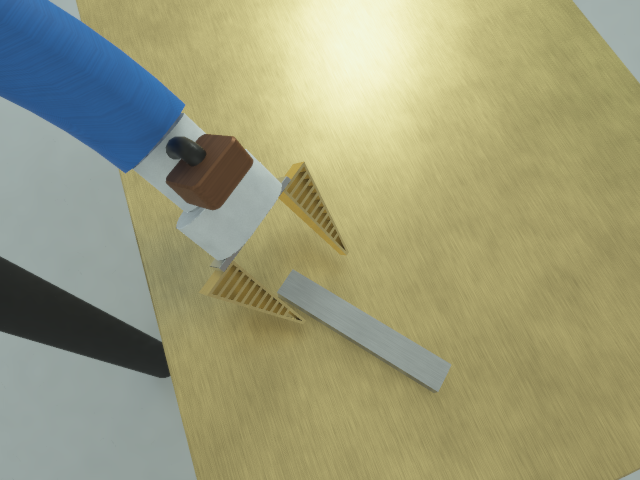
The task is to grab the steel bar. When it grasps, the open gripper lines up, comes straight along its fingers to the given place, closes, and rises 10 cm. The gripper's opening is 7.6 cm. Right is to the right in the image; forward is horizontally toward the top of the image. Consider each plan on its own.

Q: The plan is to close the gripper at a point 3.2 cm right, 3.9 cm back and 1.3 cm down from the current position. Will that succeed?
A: Yes

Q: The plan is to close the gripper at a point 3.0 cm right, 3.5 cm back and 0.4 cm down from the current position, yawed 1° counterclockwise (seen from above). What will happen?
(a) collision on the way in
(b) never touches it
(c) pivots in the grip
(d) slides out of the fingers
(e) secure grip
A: b

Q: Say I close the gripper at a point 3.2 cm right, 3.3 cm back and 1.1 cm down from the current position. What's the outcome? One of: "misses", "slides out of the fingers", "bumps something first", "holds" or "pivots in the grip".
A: holds

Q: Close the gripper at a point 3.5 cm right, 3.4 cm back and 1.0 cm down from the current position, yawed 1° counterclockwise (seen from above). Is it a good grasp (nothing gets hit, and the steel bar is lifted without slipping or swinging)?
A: Yes.

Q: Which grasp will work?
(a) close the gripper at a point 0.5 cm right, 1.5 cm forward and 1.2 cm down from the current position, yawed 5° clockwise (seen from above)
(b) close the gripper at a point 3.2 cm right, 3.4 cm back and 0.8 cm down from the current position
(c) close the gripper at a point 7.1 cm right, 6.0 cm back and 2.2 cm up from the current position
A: (b)

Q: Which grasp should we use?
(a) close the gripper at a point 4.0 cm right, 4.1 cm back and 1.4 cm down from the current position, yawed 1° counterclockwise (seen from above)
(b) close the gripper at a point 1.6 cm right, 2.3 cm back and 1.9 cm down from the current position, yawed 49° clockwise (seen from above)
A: (a)

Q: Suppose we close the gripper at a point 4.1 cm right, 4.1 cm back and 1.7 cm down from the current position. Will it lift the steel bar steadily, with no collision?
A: Yes
